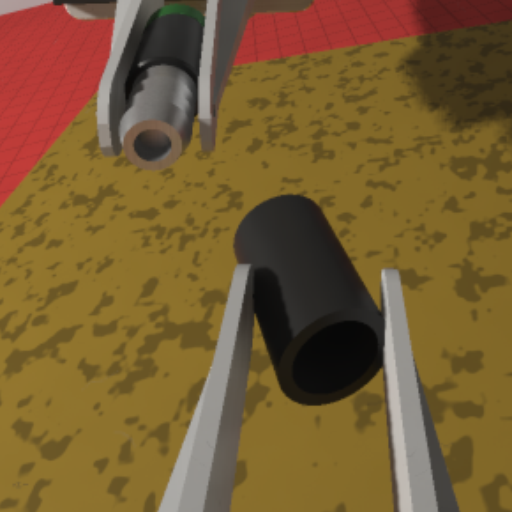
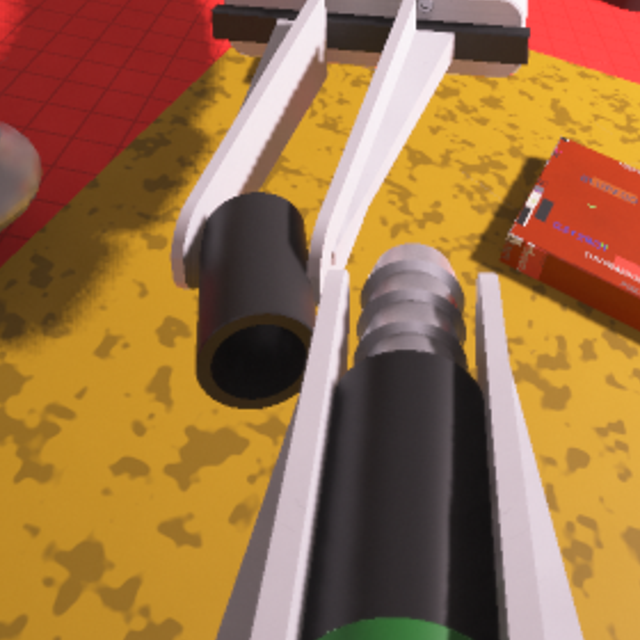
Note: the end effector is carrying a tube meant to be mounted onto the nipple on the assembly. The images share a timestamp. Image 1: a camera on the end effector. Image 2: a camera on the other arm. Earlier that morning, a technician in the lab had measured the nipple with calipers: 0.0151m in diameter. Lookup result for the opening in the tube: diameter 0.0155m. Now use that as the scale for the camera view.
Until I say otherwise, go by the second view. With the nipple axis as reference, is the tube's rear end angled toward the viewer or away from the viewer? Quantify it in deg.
2.6 degrees away
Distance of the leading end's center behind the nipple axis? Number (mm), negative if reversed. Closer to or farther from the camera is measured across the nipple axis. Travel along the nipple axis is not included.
25
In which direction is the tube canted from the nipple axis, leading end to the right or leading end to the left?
right
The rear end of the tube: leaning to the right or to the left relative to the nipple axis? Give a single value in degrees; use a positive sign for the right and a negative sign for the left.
-13.2
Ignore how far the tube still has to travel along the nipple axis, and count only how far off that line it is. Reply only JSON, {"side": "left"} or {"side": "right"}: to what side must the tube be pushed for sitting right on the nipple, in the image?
{"side": "right"}
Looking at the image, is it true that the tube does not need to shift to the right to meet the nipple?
No
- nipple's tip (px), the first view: x=152, y=145
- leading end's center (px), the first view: x=280, y=234
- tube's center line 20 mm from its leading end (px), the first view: x=312, y=306
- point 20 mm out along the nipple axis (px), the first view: x=137, y=208
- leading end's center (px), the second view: x=259, y=362
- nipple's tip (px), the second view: x=413, y=275
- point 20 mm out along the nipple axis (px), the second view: x=416, y=191
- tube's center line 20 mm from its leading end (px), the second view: x=255, y=276
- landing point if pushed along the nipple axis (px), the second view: x=255, y=379
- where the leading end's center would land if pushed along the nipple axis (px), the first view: x=279, y=224
